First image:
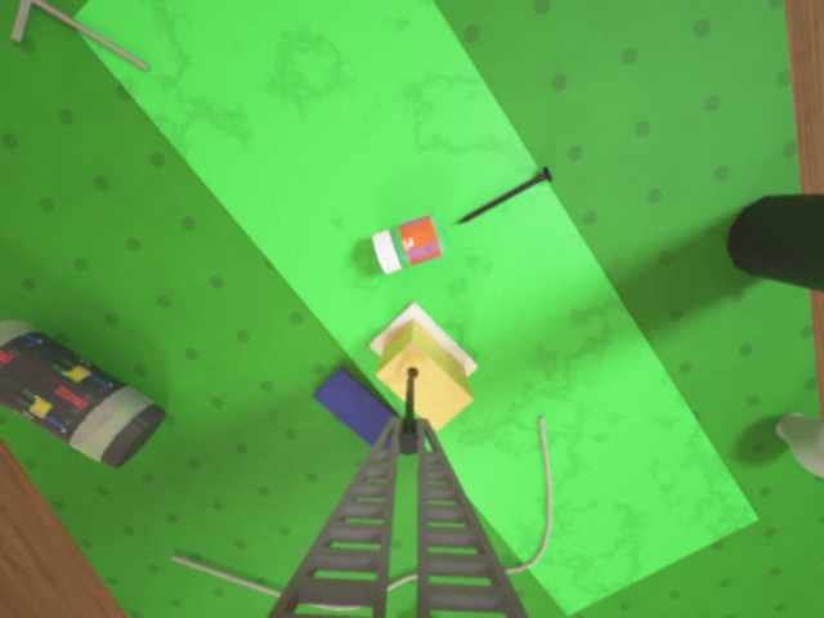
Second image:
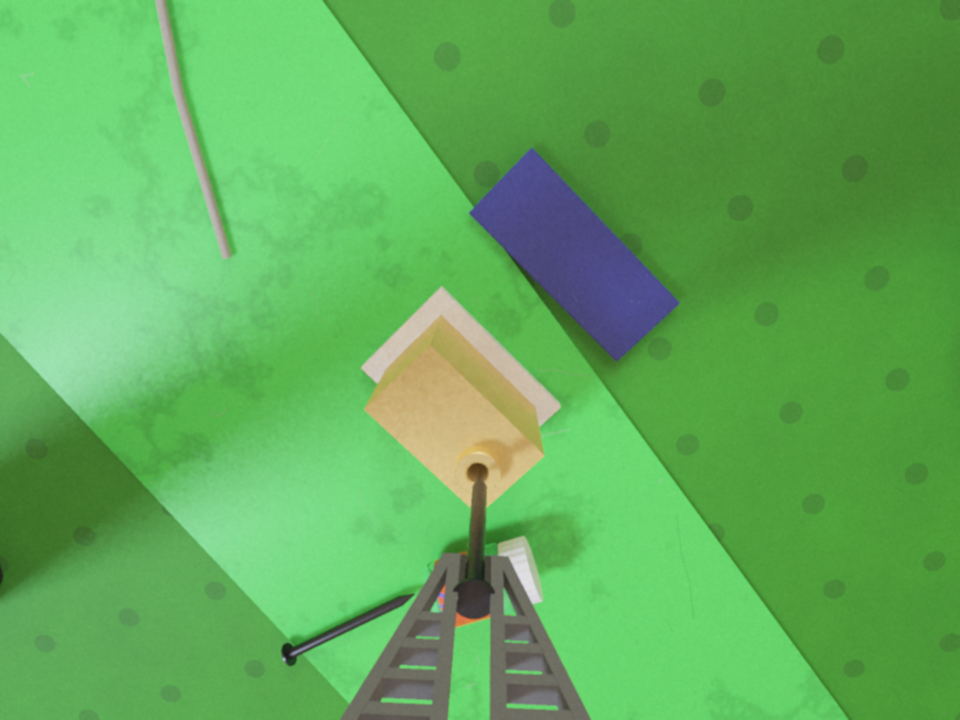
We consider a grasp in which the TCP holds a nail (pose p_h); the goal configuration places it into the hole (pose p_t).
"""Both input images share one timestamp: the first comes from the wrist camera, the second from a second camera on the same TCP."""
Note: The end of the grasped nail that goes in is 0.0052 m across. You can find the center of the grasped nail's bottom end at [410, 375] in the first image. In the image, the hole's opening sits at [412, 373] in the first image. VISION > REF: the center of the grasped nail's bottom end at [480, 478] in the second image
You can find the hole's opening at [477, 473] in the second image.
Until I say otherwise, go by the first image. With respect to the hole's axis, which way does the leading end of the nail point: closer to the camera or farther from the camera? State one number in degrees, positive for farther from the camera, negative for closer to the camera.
0
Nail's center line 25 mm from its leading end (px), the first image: [410, 394]
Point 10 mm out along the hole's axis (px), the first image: [412, 379]
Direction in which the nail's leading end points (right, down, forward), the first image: [0.01, -0.26, 0.96]
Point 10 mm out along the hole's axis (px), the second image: [477, 485]
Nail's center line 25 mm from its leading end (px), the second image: [478, 511]
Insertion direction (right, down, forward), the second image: [0.02, -0.26, 0.97]
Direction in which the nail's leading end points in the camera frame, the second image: [0.02, -0.26, 0.97]
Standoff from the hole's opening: 3.7 mm
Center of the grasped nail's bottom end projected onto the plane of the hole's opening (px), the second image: [480, 473]
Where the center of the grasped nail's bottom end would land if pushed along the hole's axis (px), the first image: [410, 373]
